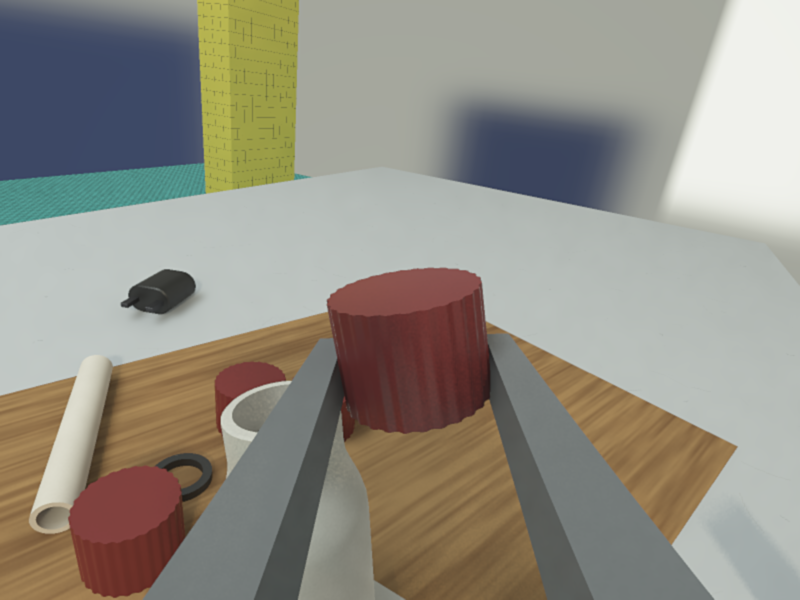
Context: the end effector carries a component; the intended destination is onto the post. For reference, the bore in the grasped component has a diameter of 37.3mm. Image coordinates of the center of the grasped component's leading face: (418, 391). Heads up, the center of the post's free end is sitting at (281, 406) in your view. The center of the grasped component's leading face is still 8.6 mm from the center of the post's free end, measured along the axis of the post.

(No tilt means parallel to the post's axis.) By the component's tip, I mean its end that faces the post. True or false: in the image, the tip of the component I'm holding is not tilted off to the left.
True
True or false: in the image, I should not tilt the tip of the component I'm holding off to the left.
False
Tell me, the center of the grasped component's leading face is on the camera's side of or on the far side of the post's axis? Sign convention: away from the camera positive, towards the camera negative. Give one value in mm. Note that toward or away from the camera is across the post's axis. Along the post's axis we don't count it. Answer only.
-15.4
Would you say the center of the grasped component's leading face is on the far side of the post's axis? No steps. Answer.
no
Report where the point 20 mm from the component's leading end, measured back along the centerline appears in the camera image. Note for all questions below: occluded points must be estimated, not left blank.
(409, 326)
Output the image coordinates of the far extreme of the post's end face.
(286, 381)
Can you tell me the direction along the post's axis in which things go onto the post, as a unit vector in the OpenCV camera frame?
[0.04, 0.95, 0.30]
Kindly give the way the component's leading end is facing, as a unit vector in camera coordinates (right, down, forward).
[0.14, 0.94, 0.30]
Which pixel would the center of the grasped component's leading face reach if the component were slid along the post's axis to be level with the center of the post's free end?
(419, 418)
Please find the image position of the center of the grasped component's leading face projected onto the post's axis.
(278, 381)
